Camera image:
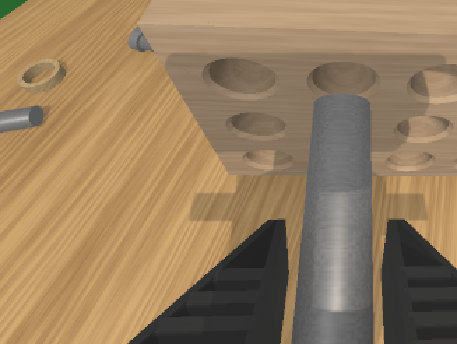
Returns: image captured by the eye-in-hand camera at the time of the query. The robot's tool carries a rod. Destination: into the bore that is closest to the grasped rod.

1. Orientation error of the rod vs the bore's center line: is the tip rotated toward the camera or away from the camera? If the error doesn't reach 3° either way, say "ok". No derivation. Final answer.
Toward
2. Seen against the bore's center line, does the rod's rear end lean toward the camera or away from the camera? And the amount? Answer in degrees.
7° away
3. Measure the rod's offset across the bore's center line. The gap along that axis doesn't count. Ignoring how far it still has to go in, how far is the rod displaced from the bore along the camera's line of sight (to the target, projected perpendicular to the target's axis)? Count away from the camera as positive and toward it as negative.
+1 mm
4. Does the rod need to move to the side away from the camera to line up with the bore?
No
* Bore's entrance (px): (343, 83)
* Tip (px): (342, 105)
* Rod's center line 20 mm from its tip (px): (338, 195)
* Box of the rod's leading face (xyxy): [314, 93, 370, 116]
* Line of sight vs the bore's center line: 57°
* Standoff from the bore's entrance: 6 mm
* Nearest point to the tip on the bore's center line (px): (343, 103)
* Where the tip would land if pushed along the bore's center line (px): (343, 85)
